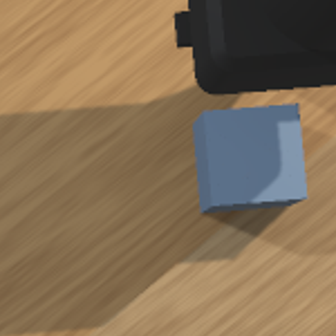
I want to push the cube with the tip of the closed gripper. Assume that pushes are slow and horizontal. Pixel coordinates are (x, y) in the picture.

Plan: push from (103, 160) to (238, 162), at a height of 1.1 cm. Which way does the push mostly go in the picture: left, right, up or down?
right

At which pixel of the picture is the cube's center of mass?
(248, 160)

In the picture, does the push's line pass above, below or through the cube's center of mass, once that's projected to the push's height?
Through it

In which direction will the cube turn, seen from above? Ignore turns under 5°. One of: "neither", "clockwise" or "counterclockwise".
neither
